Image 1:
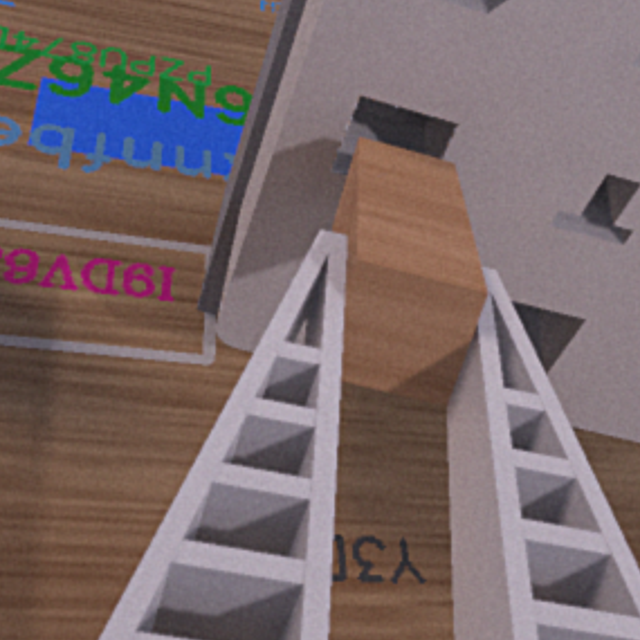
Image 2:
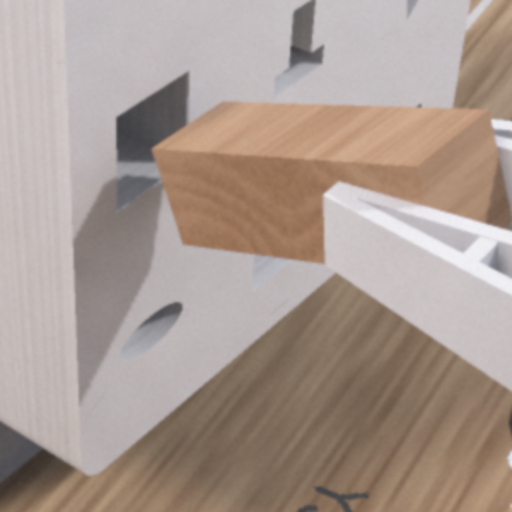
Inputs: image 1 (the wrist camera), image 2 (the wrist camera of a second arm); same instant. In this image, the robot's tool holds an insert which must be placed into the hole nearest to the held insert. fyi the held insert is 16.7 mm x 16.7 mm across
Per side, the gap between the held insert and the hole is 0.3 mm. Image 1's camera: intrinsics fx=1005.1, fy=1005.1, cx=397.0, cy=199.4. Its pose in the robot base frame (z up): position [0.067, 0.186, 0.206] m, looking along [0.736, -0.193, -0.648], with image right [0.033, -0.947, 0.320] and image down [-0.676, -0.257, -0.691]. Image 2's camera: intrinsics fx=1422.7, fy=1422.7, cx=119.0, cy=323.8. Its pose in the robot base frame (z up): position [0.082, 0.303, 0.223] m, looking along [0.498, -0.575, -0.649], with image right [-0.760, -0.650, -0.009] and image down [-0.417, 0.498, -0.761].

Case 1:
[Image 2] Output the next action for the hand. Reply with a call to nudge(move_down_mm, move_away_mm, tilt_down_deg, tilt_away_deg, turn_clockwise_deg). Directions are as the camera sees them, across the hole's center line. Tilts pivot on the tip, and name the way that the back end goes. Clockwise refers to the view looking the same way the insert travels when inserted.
nudge(-1.2, -2.6, 14, 17, 2)
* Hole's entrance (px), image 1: [393, 148]
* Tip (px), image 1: [392, 194]
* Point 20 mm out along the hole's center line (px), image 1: [388, 227]
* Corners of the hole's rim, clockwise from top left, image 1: [360, 96], [457, 124], [423, 195], [331, 170]
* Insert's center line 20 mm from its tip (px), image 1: [396, 241]
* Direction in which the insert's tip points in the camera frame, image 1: [-0.03, -0.36, 0.93]
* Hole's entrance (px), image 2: [153, 141]
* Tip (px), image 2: [202, 172]
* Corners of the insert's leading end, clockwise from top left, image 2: [151, 148], [222, 101], [250, 195], [182, 244]
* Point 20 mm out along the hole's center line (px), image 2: [255, 188]
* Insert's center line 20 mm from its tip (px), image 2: [299, 180]
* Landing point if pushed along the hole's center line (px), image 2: [157, 152]
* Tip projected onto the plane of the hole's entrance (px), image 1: [394, 160]
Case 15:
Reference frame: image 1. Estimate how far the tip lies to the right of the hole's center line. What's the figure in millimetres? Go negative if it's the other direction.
0.4
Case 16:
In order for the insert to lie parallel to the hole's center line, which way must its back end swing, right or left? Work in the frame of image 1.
Left
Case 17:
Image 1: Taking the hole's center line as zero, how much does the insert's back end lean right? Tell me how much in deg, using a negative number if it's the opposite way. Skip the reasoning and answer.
3
